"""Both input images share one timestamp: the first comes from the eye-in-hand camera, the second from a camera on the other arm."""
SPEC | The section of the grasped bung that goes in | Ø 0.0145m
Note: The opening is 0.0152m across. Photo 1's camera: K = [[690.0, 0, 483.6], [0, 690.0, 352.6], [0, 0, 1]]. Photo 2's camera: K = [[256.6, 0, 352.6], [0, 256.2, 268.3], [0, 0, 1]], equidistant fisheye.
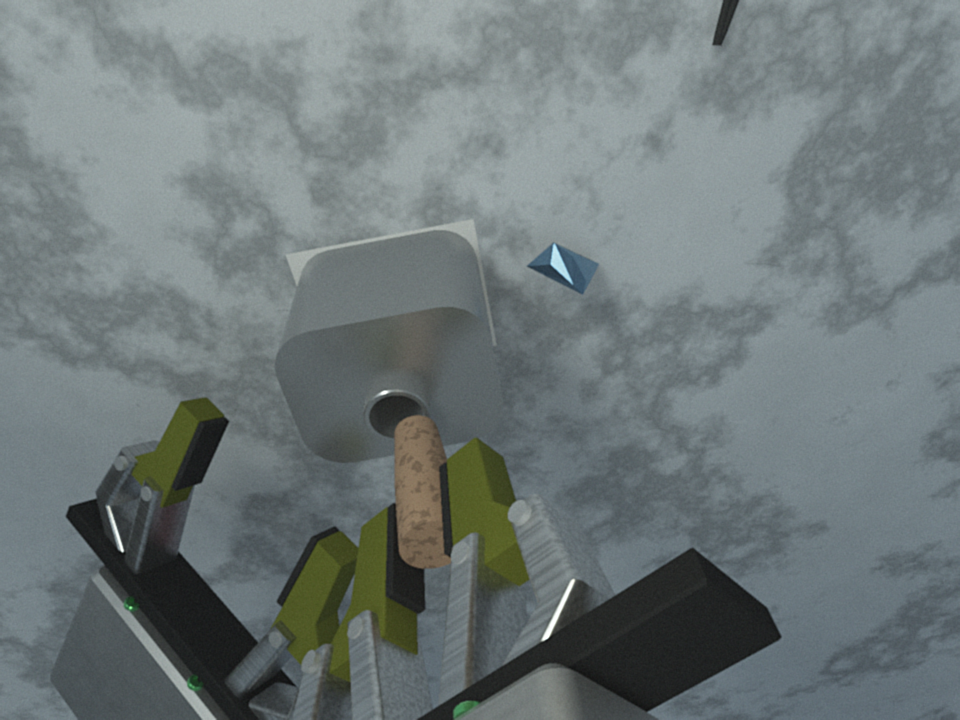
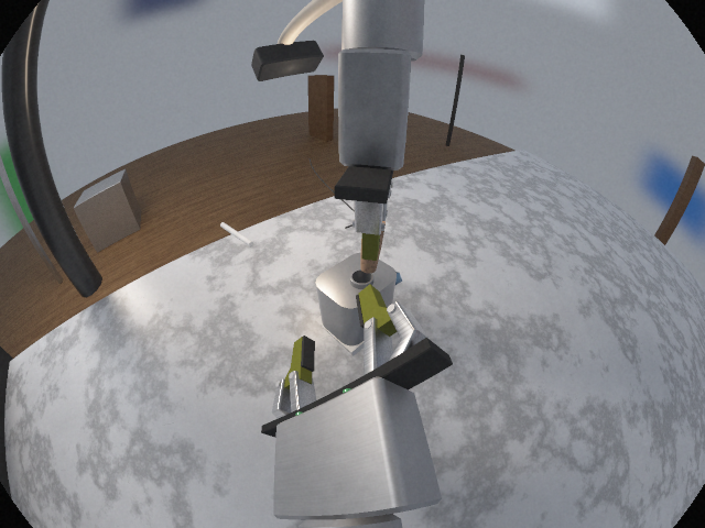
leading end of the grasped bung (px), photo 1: (416, 432)
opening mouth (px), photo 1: (396, 417)
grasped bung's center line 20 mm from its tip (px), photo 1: (424, 483)
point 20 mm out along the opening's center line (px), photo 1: (395, 466)
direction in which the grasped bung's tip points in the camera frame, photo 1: [-0.18, -0.54, 0.82]
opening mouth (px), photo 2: (361, 276)
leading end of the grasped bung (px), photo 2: (368, 268)
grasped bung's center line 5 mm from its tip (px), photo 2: (369, 263)
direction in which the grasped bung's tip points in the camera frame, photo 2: [-0.07, 0.79, 0.61]
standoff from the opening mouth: 6.0 mm
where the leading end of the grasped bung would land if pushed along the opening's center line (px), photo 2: (368, 274)
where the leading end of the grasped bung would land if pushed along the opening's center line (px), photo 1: (416, 418)

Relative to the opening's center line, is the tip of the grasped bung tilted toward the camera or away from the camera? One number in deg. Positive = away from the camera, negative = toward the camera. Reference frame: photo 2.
-3

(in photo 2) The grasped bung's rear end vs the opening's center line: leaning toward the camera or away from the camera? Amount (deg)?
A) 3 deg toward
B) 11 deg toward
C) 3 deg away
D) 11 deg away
C

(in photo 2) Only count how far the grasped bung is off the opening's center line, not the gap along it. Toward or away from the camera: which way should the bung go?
Toward the camera

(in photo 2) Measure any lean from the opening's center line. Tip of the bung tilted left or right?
Left

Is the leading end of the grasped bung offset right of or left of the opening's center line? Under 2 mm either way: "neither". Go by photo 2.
right

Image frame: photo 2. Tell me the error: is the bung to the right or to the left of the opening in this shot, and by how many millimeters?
To the right, 4.7 millimeters
